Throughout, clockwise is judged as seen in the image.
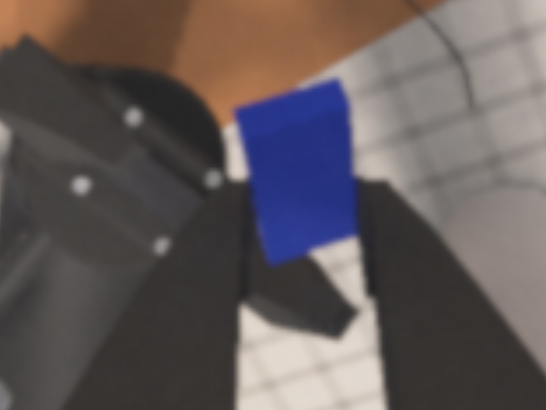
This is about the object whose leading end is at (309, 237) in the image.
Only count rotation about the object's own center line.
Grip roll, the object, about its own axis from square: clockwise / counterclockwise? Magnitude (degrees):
17° counterclockwise
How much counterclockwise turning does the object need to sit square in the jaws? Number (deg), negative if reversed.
-17
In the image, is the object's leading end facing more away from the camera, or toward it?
away
